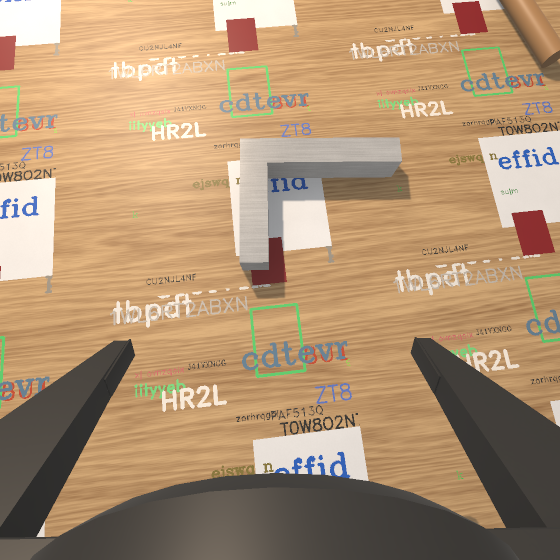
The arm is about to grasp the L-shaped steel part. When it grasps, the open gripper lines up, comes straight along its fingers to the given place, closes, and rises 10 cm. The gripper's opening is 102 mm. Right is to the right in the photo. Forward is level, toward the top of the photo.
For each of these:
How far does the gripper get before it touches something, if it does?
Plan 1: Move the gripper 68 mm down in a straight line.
All the way
